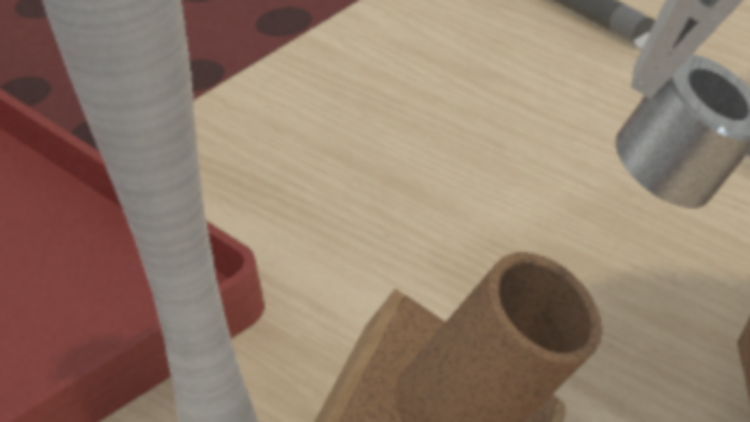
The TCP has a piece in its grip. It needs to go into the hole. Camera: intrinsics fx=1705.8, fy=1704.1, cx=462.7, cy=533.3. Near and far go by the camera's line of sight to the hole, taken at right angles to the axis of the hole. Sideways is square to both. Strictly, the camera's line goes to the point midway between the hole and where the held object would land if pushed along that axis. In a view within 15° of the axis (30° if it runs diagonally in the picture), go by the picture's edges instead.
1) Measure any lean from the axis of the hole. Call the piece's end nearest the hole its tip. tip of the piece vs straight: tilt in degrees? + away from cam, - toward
-4.6°

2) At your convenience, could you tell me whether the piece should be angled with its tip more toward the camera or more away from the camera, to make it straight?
Away

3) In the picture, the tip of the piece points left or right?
right

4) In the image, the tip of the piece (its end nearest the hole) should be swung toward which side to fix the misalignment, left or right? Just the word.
left

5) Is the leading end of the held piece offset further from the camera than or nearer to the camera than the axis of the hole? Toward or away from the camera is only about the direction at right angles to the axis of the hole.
nearer

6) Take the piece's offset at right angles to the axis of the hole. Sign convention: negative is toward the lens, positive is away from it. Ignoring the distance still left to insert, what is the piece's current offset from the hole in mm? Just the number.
-3
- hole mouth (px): (547, 305)
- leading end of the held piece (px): (664, 166)
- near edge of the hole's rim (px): (522, 332)
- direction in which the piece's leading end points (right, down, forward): [-0.46, 0.56, 0.68]
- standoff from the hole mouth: 41 mm
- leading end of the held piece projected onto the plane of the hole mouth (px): (533, 308)
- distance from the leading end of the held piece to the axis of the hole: 3 mm
